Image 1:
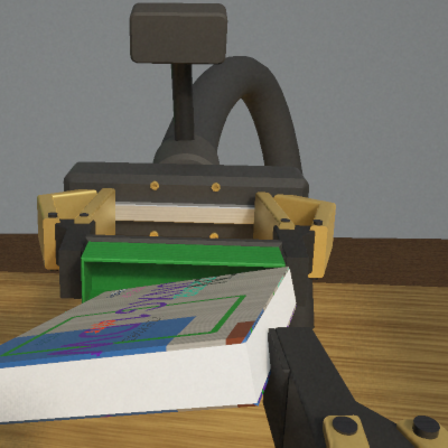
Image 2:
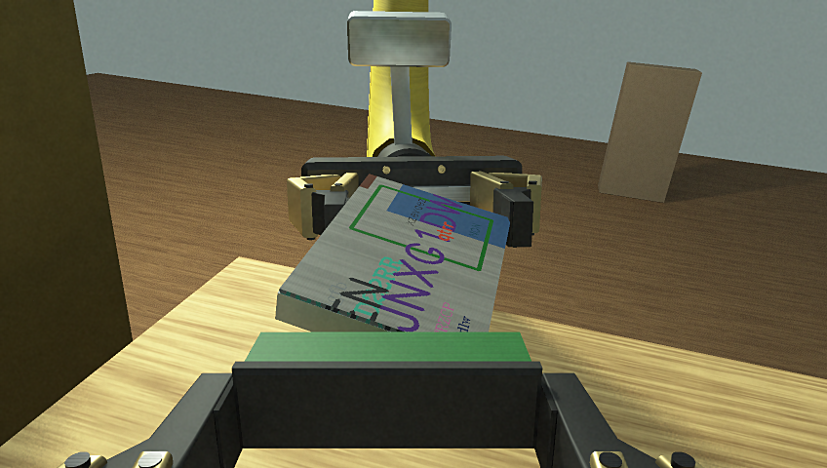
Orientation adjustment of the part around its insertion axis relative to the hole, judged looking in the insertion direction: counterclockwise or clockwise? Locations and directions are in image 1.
clockwise
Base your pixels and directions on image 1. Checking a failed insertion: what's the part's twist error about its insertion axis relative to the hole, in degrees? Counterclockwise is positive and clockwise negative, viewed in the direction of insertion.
14°
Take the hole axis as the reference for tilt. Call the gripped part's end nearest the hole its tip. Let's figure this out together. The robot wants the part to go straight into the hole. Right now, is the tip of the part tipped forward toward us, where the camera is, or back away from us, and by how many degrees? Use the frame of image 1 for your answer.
Back away from us, 14 degrees.
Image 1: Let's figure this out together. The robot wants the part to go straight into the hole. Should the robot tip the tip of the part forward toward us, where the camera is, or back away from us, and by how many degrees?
Forward toward us, 14 degrees.
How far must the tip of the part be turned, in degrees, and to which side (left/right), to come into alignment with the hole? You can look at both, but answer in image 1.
14 degrees, left
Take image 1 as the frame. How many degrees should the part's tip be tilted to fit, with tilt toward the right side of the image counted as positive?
-14°
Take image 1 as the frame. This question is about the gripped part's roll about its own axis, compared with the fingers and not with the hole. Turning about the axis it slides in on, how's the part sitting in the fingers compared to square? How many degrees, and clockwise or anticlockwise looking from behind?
11 degrees anticlockwise
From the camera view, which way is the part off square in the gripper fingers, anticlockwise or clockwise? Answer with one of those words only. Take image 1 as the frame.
anticlockwise
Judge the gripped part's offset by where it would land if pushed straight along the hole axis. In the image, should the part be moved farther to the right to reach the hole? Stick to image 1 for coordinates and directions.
No
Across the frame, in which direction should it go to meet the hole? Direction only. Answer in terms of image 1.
left
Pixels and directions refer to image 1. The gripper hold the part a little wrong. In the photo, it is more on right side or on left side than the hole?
Right side
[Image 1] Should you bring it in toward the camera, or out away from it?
Out away from it
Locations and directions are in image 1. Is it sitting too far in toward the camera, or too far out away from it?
Too far in toward the camera
